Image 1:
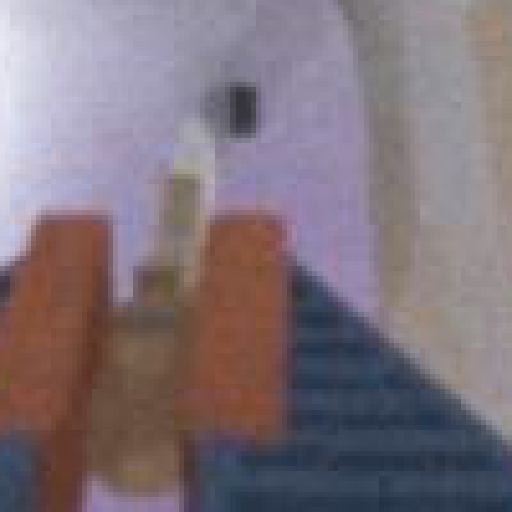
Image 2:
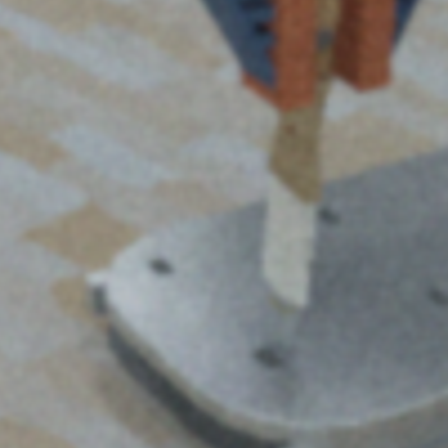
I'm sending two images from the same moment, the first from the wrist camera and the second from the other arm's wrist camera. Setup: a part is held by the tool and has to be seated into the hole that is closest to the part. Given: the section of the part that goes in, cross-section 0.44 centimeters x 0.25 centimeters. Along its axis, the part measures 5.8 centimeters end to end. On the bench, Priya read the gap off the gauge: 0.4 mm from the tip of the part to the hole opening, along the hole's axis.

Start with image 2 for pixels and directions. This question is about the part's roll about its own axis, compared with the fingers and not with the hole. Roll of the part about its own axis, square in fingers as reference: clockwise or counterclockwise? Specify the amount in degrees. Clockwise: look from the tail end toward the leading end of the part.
0 deg
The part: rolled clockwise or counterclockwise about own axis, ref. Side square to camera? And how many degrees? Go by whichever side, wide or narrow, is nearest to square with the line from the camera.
Can't tell exactly from this view: somewhere between 11 deg clockwise and 51 deg counterclockwise. I'd look again from closer, or from another side.
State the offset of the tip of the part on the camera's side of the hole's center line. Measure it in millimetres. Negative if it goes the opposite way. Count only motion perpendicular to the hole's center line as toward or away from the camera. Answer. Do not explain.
-5
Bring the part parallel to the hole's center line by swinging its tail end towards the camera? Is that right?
No
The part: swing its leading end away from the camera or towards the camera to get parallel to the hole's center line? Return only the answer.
Towards
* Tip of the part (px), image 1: (203, 143)
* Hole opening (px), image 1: (243, 111)
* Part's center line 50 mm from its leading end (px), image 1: (153, 373)
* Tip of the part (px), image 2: (279, 338)
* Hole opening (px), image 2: (267, 357)
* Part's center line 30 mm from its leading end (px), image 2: (295, 167)
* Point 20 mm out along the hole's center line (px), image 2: (268, 239)
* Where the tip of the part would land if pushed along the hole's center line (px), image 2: (279, 341)
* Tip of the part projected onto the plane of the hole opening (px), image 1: (203, 141)
